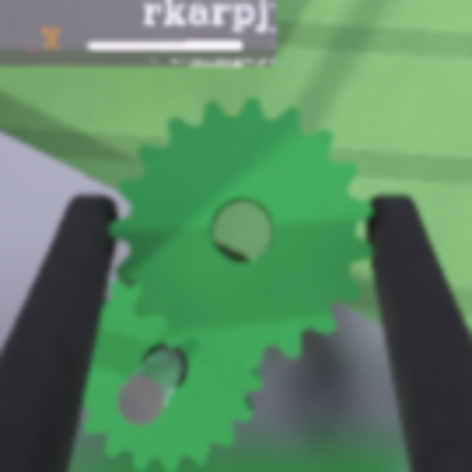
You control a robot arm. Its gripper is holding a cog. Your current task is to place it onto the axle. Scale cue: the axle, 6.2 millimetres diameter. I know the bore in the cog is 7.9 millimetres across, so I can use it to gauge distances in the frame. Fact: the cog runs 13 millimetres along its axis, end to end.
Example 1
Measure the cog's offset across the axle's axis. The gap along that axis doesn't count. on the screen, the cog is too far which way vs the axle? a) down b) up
b

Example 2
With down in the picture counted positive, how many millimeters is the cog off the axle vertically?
-21.5 mm

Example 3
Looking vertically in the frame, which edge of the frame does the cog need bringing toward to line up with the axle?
The bottom edge

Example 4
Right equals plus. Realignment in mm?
-13.3 mm

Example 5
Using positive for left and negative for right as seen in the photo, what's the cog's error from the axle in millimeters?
-13.3 mm

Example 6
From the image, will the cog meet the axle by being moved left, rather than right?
Yes
